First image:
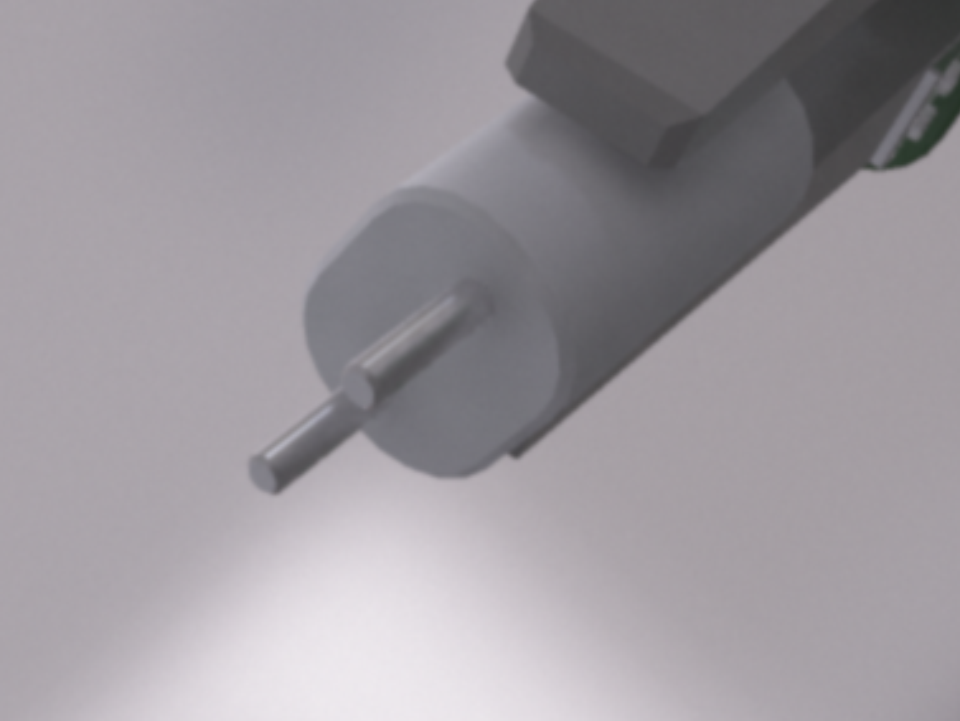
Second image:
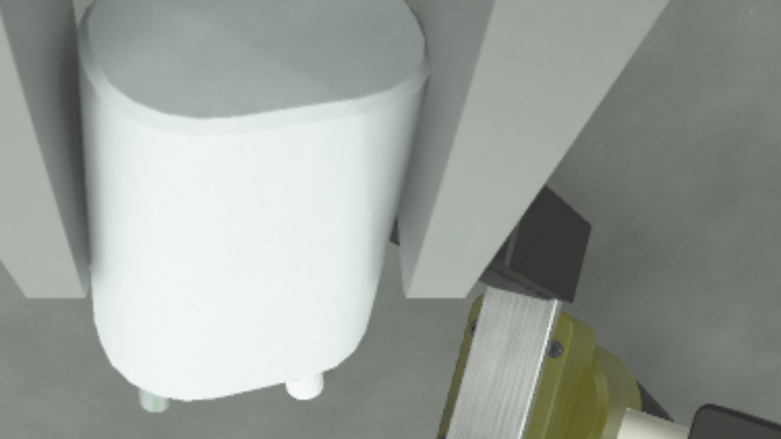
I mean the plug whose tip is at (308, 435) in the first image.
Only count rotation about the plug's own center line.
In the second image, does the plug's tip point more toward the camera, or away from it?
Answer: Away
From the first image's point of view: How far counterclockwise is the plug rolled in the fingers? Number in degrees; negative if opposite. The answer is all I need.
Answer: -18
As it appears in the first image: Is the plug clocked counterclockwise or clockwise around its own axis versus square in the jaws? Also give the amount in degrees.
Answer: 18° clockwise
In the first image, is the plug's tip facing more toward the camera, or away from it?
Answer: Toward
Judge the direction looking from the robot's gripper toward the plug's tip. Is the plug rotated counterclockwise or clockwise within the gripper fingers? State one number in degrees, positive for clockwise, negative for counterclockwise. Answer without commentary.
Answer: -18
